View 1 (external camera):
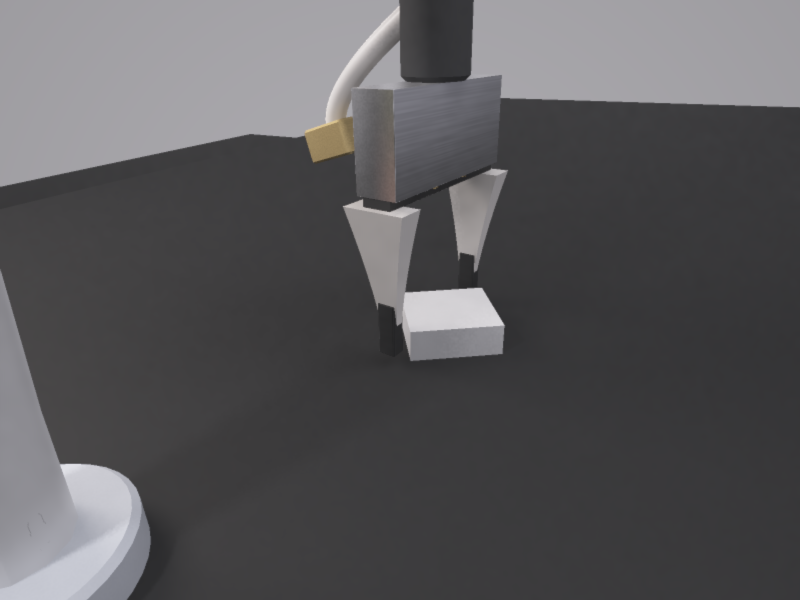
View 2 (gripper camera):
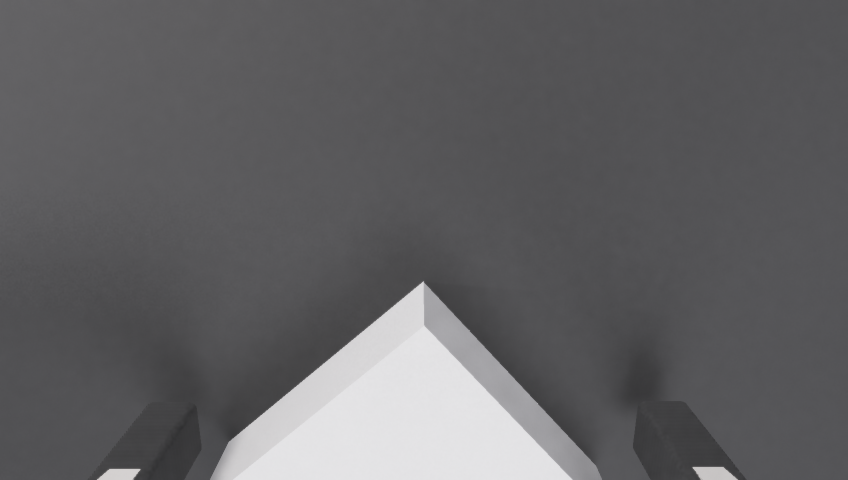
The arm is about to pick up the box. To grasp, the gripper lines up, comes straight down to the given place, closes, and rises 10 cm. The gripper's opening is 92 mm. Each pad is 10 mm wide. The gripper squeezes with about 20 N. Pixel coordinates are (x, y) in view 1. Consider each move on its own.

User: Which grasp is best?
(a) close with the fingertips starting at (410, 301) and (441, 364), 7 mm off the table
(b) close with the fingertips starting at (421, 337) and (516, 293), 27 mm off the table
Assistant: (a)

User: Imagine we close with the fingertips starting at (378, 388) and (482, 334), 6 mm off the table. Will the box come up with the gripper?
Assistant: No

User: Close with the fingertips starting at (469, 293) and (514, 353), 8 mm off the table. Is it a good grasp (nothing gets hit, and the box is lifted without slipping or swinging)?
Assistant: Yes.

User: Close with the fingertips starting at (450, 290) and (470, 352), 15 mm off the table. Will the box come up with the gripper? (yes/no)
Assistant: yes

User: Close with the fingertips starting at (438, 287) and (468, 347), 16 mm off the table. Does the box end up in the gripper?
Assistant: Yes

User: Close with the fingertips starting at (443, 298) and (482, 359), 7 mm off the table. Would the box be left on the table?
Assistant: No

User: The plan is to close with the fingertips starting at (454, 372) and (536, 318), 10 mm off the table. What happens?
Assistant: A finger catches its edge, and pushes it aside.

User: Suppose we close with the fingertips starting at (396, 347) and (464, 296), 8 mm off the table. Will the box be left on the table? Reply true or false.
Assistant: true

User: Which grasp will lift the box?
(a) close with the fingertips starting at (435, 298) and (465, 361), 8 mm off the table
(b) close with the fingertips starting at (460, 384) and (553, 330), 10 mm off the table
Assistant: (a)
